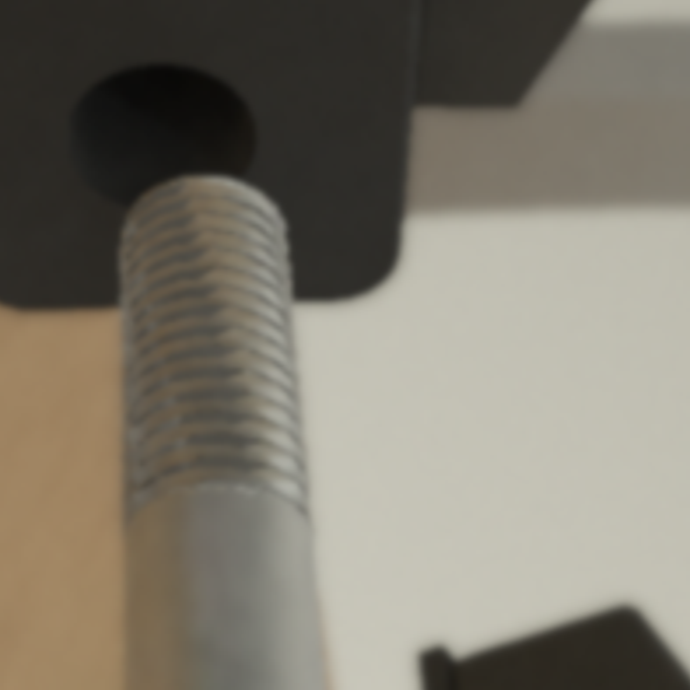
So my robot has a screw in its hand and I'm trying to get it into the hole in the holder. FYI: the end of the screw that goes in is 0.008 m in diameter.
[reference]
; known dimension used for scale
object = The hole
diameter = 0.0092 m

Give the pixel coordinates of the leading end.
[202, 234]

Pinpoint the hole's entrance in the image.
[161, 139]

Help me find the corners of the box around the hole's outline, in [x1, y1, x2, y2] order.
[65, 63, 256, 211]

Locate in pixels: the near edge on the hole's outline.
[158, 63]

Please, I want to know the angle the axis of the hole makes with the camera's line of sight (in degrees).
36.3°

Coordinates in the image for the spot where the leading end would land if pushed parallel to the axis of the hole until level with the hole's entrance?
[200, 190]

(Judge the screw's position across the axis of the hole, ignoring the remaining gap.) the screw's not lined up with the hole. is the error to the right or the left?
to the right

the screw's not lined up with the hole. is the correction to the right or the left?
to the left

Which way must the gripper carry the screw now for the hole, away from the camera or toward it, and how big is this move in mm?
Toward the camera, 3.3 mm.

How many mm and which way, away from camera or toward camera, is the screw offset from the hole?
3.3 mm away from the camera.

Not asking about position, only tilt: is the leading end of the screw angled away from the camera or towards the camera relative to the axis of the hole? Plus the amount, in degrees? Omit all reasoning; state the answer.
Away, 0.2°
